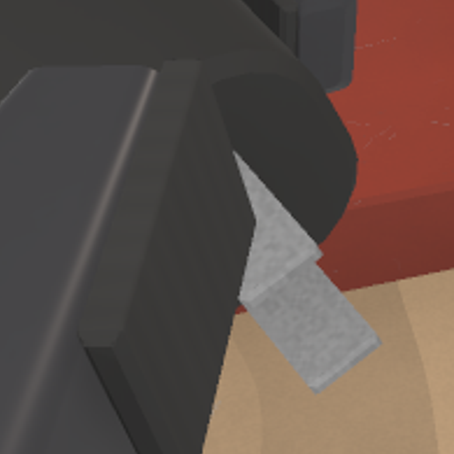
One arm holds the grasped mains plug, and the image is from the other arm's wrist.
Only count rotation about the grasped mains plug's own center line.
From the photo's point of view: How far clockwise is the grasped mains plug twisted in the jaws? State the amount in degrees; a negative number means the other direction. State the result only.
-26

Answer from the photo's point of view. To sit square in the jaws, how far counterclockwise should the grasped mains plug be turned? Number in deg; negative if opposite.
-26
